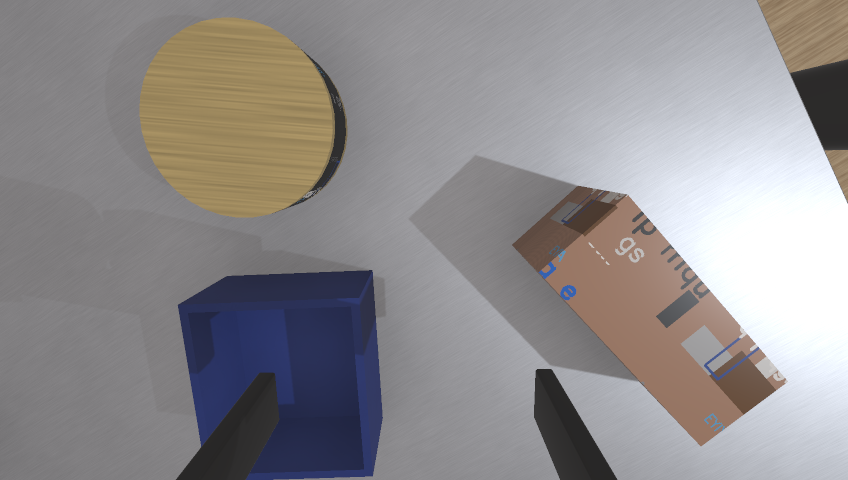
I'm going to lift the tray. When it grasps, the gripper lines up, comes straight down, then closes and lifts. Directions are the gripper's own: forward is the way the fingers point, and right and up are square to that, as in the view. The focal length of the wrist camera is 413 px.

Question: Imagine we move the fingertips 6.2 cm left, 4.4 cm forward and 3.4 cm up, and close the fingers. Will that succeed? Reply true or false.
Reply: true

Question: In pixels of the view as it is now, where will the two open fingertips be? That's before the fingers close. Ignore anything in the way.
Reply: [178, 286] and [387, 283]

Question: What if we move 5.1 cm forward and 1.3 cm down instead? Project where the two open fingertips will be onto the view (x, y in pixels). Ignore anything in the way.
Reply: [313, 364] and [508, 361]

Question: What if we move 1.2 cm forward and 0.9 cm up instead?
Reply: [286, 360] and [527, 357]
